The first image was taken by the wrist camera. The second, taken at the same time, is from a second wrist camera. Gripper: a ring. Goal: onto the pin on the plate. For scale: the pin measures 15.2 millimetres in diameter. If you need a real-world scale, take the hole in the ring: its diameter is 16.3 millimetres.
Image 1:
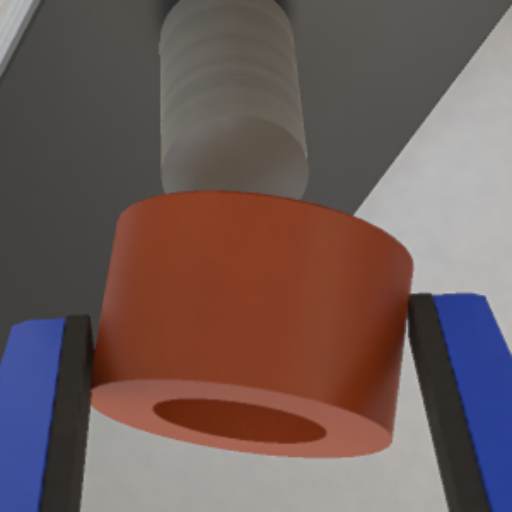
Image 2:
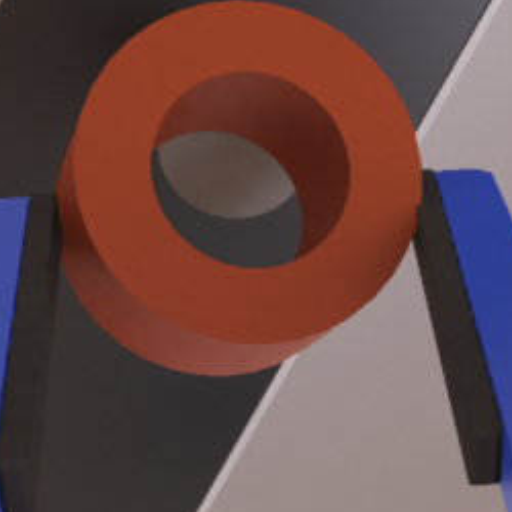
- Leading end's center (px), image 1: [265, 246]
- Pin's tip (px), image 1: [235, 175]
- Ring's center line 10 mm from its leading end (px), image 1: [250, 346]
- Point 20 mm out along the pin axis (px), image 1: [243, 307]
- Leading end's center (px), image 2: [213, 218]
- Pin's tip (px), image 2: [235, 143]
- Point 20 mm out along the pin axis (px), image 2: [240, 203]
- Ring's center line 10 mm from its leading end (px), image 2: [234, 191]
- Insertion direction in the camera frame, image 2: [-0.05, -0.31, 0.95]
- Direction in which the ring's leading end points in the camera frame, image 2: [-0.22, 0.22, 0.95]
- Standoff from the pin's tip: 15 mm
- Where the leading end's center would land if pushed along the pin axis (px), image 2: [212, 173]
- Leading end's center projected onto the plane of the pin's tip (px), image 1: [258, 151]
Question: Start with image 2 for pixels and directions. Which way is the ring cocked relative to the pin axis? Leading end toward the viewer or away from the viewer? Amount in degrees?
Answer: 30° away
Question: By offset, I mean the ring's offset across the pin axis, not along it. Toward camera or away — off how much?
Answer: 3 mm away from the camera.
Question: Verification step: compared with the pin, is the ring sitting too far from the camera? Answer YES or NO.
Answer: YES
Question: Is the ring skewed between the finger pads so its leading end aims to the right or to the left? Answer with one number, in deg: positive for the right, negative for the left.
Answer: -12
